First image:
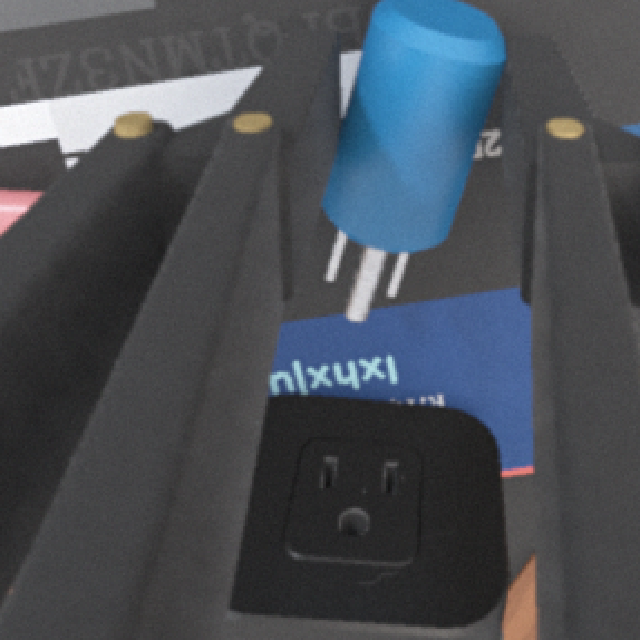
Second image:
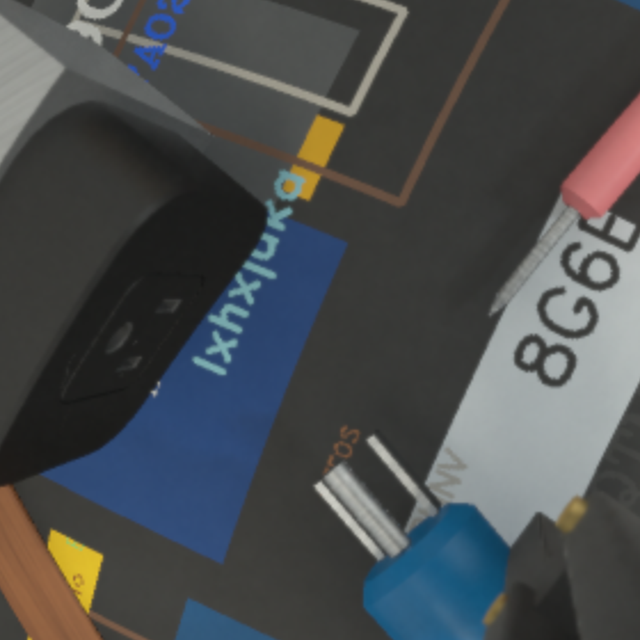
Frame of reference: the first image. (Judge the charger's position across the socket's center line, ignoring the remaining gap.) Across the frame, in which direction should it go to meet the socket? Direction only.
right

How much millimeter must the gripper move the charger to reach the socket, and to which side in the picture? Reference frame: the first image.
4 mm to the right

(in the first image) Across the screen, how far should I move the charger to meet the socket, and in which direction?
4 mm to the right

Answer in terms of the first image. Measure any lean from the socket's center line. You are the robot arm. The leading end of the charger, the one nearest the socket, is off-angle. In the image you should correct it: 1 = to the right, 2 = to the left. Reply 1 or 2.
1

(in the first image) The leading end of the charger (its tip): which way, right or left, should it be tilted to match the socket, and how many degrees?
Right, 9.4°

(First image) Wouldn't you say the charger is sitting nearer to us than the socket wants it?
No

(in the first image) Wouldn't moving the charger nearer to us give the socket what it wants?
Yes
